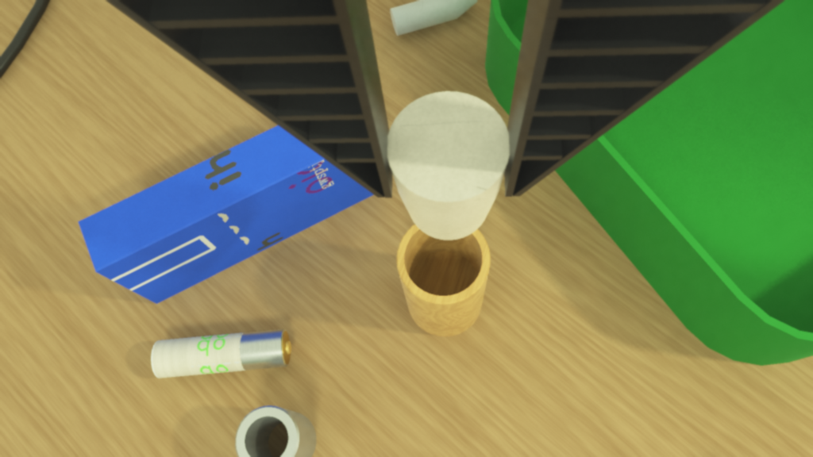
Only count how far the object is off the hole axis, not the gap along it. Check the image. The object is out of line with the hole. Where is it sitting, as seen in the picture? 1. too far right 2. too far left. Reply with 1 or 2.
1
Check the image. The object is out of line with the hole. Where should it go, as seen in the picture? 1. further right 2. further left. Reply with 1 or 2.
2
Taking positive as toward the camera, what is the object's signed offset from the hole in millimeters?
-2 mm
